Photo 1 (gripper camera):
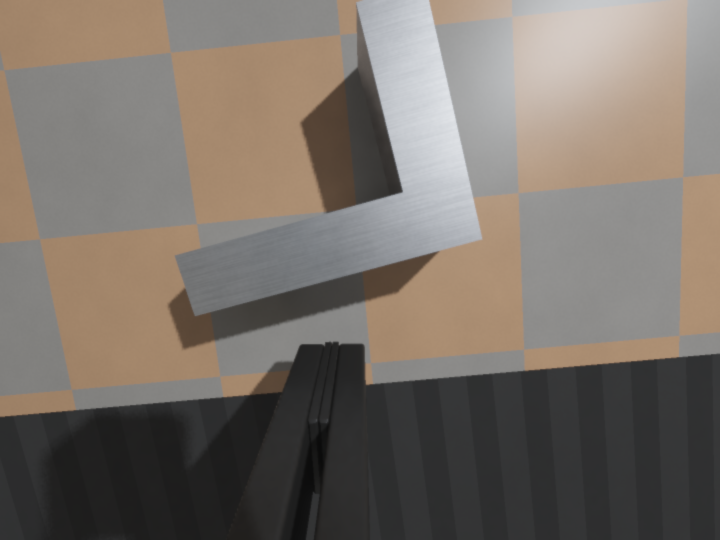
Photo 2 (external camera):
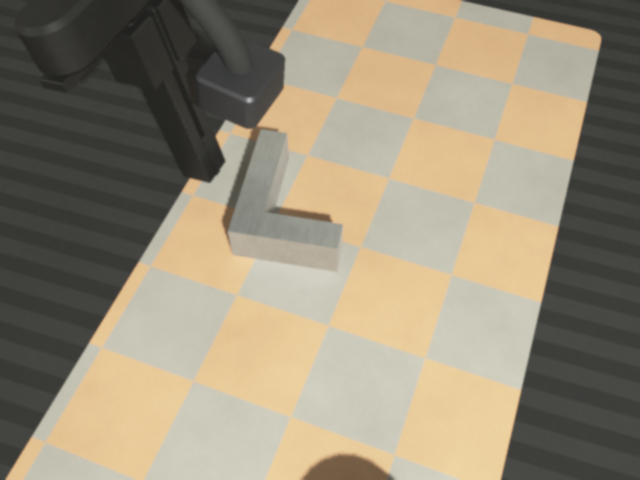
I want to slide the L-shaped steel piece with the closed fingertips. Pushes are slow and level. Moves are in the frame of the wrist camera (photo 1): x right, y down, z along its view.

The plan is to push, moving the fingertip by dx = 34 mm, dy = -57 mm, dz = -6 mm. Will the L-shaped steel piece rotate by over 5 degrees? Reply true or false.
true

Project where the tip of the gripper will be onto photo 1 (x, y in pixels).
(440, 196)

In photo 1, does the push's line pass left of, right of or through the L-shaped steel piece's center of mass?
Right of it
